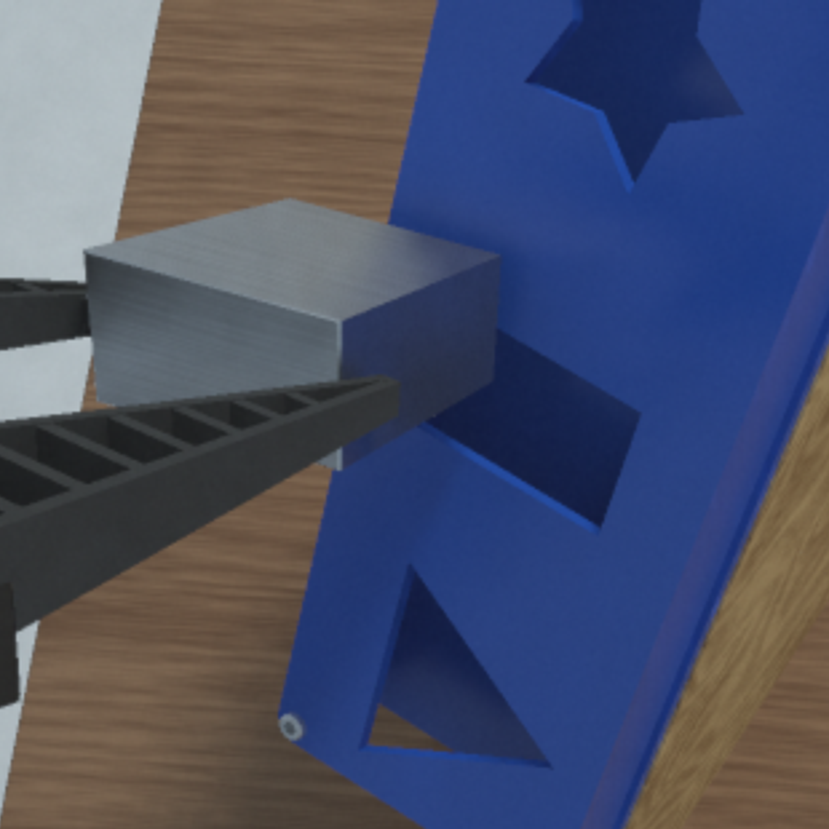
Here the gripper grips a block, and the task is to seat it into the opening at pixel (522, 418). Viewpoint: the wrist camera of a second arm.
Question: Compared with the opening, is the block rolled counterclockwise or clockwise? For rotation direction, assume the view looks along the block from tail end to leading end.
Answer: counterclockwise
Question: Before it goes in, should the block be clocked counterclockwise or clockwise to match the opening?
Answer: clockwise
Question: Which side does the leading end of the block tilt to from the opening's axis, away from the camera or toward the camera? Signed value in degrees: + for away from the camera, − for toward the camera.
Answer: 7.5
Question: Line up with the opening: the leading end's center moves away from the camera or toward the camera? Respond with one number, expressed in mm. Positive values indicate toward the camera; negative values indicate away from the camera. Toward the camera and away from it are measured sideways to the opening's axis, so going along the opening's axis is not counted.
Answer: 14.9
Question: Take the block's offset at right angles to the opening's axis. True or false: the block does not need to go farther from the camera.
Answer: True
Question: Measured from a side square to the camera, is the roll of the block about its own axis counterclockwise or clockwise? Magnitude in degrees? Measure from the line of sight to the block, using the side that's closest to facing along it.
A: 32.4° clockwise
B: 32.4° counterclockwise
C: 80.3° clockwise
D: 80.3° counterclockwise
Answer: A
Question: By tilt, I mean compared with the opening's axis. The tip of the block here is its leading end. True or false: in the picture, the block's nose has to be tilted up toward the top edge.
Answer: False
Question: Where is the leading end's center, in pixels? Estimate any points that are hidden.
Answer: [394, 291]
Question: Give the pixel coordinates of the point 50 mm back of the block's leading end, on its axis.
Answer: [242, 351]
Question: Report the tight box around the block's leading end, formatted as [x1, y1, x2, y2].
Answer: [290, 197, 502, 380]
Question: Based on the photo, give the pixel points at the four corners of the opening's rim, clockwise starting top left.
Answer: [444, 296], [641, 413], [598, 536], [411, 423]
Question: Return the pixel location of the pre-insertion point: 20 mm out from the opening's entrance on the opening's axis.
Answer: [463, 439]
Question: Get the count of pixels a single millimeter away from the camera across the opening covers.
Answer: 4.0
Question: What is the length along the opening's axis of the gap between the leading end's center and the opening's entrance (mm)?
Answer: 7.1 mm
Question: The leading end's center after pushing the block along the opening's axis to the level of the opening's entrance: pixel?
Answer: [416, 286]
